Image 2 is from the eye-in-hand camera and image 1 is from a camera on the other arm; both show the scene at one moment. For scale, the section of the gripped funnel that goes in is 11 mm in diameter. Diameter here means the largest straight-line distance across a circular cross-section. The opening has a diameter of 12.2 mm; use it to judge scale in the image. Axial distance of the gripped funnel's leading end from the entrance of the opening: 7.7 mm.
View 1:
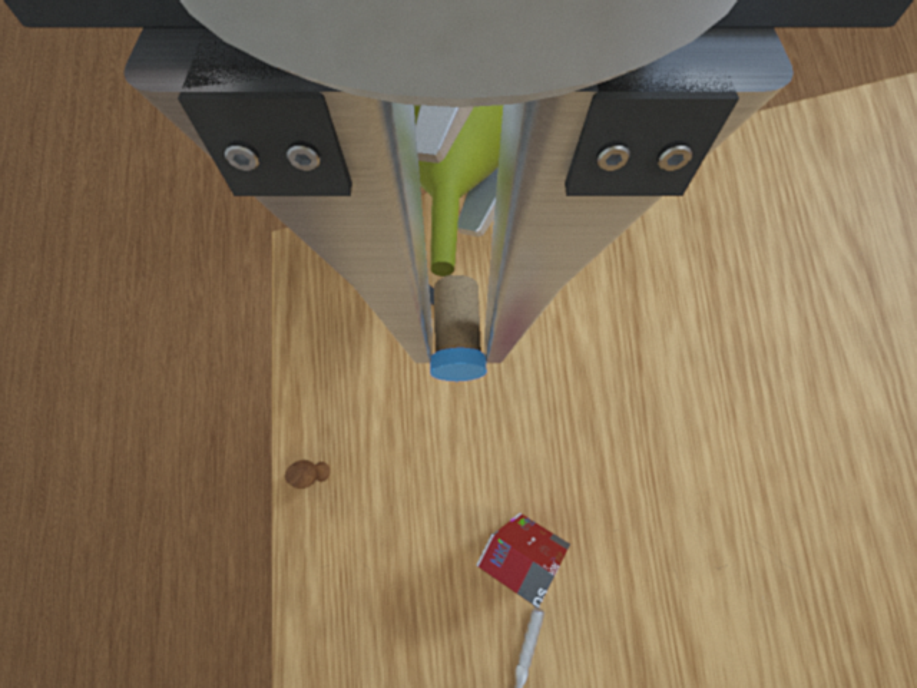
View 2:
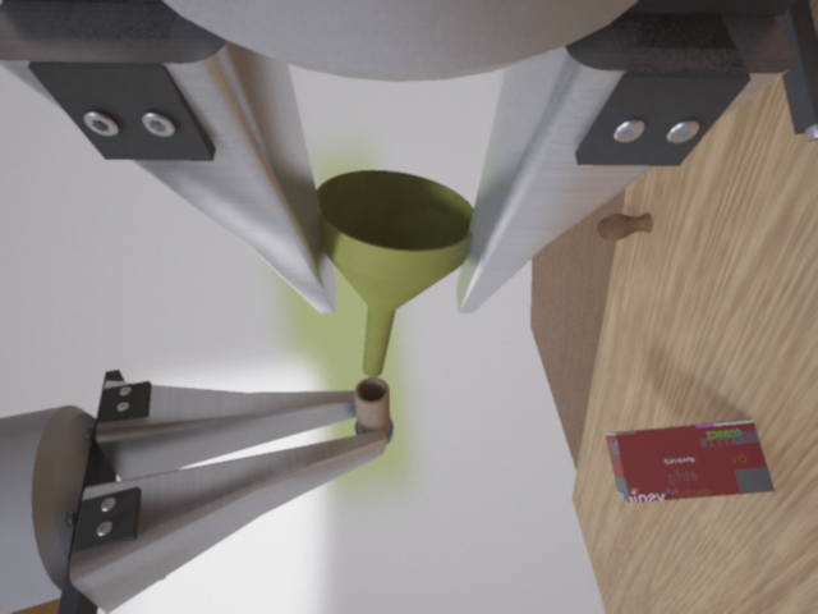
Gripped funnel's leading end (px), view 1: (442, 269)
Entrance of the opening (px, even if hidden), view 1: (456, 285)
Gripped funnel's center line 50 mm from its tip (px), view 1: (446, 170)
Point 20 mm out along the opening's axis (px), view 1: (454, 236)
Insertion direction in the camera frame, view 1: [0.03, 0.93, -0.37]
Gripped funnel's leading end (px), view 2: (372, 369)
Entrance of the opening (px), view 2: (372, 390)
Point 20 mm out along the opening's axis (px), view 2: (370, 358)
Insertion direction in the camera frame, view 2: [-0.02, 0.76, 0.65]
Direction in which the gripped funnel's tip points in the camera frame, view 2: [-0.15, 0.75, 0.64]
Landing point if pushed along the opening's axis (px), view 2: (373, 381)
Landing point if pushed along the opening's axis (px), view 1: (442, 288)
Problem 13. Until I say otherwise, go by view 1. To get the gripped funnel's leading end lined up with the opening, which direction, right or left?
Right
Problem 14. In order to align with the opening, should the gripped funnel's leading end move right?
Yes
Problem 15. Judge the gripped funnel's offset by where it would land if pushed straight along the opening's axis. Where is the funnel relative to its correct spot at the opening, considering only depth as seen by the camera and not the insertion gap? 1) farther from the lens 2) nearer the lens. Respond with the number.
1
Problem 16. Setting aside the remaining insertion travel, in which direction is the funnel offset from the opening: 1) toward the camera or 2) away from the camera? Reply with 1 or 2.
2
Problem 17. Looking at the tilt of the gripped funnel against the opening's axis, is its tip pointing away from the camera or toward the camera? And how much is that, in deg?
Toward, 7°
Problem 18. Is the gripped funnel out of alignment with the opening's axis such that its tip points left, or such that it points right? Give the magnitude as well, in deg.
Left, 3°
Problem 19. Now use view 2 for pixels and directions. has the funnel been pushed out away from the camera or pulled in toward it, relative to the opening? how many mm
pushed out away from the camera, 5.0 mm
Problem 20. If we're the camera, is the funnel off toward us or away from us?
away from us
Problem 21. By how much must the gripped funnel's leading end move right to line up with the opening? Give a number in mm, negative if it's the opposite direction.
-0.7
